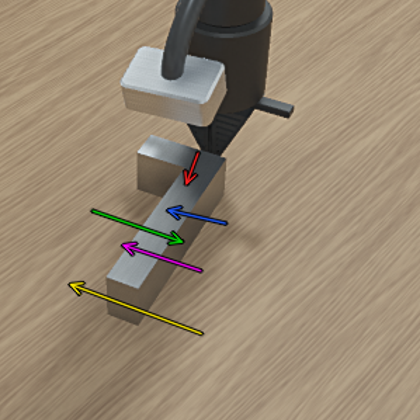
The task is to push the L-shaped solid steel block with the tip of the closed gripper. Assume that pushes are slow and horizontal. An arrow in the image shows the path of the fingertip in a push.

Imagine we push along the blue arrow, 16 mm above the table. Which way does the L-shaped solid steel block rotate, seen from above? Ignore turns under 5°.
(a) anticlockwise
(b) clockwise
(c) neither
a
